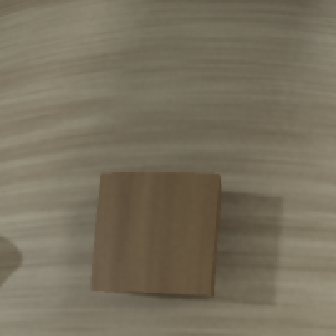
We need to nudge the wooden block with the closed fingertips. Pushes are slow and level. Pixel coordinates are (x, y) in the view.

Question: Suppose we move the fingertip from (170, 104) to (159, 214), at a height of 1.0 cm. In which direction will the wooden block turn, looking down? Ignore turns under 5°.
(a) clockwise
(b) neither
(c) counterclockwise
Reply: b
